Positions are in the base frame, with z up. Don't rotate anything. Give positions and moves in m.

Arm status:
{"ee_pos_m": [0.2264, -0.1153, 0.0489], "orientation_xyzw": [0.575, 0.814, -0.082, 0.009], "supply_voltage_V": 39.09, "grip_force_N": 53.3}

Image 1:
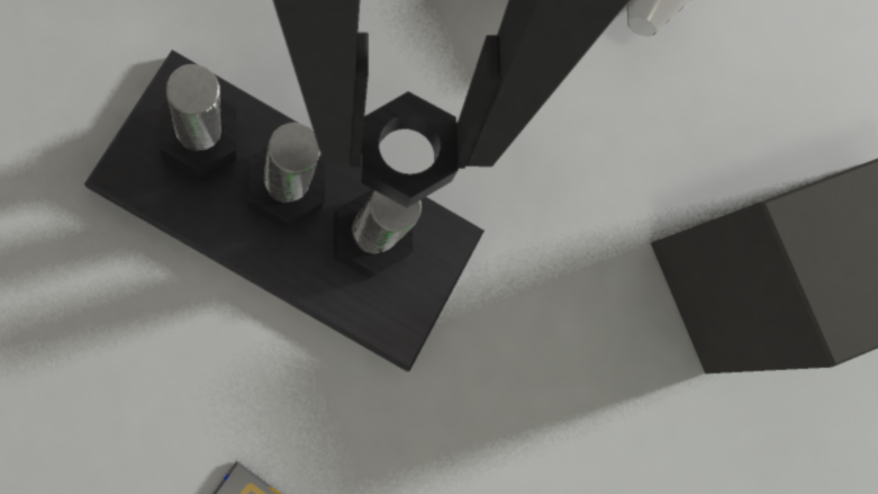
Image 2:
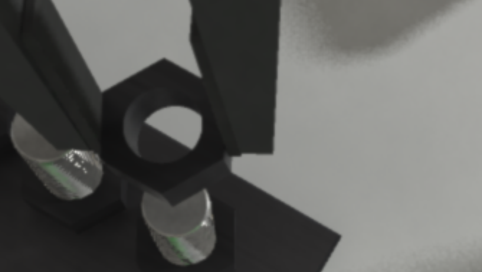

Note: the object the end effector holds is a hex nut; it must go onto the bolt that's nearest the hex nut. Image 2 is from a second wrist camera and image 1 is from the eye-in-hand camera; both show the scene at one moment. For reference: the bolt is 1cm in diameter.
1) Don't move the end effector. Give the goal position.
[0.2264, -0.1153, 0.0489]
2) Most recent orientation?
[0.575, 0.814, -0.082, 0.009]
